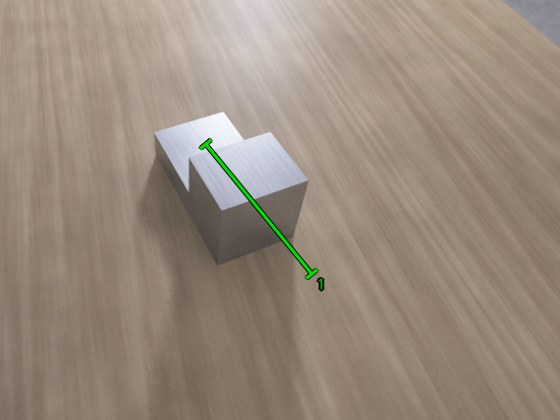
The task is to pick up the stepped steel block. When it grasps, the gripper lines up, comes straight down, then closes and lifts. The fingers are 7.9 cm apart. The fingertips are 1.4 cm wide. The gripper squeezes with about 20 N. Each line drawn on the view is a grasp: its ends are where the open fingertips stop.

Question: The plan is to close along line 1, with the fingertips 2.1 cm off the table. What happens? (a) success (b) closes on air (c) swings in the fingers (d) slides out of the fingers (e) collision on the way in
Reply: a
